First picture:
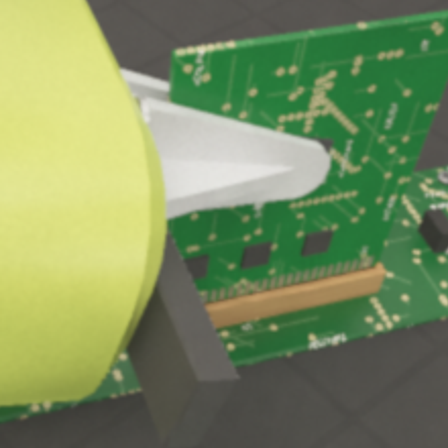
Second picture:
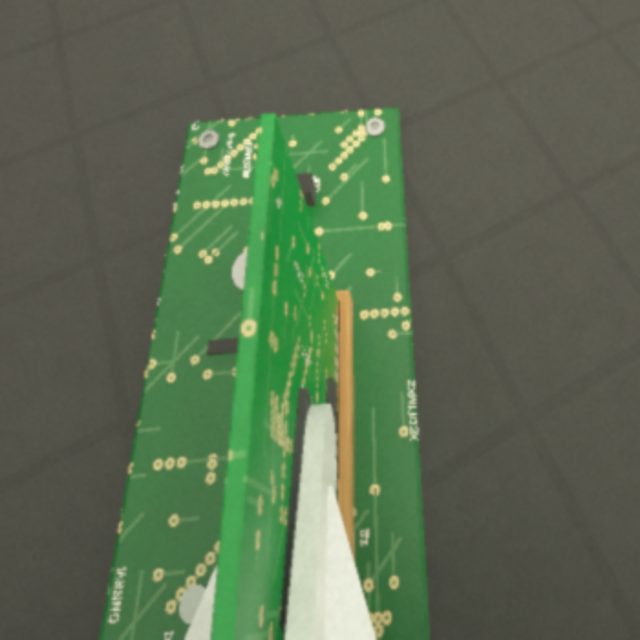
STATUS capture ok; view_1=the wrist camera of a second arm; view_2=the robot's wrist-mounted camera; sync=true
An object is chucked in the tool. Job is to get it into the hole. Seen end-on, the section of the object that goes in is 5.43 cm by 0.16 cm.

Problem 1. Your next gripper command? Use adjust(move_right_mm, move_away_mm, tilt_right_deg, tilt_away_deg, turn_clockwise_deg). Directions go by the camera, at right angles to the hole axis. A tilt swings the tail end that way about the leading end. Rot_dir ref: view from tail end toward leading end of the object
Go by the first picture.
adjust(0.0, 0.0, 0, 0, 0)
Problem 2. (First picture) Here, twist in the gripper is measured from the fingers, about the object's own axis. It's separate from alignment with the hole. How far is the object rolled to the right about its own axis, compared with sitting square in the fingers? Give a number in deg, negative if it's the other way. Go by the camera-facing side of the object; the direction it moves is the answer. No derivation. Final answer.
0
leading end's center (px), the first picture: [266, 287]
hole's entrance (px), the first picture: [266, 288]
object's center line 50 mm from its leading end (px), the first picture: [312, 100]
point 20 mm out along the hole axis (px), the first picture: [282, 223]
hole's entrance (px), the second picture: [332, 492]
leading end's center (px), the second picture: [332, 491]
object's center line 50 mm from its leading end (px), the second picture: [272, 438]
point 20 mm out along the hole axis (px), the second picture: [314, 475]
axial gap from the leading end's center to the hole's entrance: 0.03 cm
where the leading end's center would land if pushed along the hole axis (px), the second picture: [332, 491]
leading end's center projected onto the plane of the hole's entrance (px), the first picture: [266, 288]
